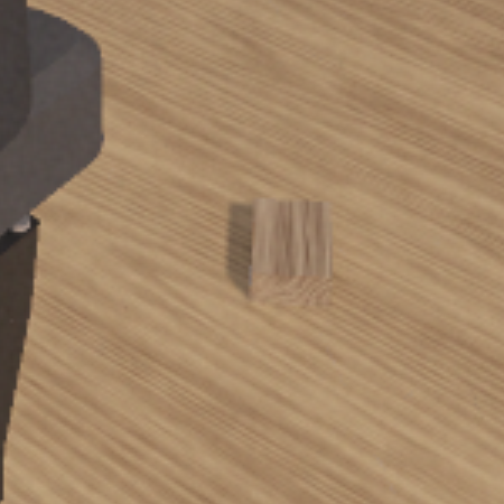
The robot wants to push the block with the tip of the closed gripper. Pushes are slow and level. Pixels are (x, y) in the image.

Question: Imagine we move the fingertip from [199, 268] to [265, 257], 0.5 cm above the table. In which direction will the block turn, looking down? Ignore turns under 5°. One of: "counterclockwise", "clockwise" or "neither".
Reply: neither
